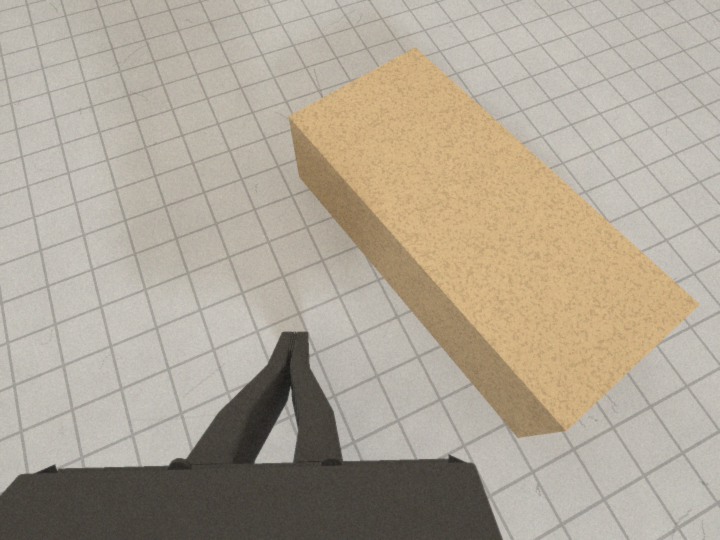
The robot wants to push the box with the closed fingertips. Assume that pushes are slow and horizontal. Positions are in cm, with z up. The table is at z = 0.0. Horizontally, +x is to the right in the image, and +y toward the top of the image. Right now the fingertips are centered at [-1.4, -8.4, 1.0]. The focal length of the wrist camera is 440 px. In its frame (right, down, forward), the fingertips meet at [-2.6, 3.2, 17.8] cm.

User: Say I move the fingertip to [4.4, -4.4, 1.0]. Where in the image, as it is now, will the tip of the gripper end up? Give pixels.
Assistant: [433, 259]

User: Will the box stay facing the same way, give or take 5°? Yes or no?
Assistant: Yes
